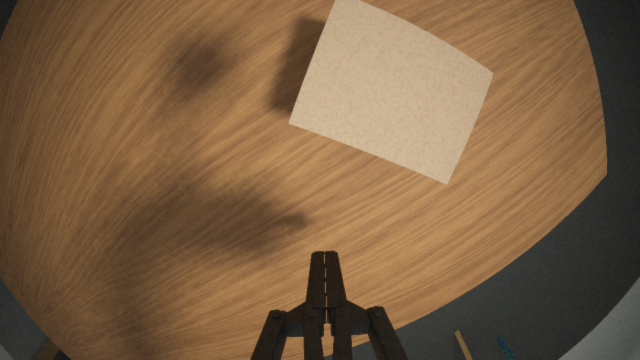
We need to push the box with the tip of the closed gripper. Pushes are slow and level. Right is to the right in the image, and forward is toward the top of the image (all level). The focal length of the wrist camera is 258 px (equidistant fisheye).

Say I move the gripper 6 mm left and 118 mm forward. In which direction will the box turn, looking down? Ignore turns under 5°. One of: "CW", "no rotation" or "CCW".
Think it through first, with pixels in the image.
The push goes from [324, 259] to [312, 43].
In the image, it goes mostly up.
The center of mass is at [386, 90]. Projected to the push's height, it's at [397, 91].
The push's line passes left of the center of mass.
Pushing up, left of the center of mass, turns it clockwise.
Answer: CW
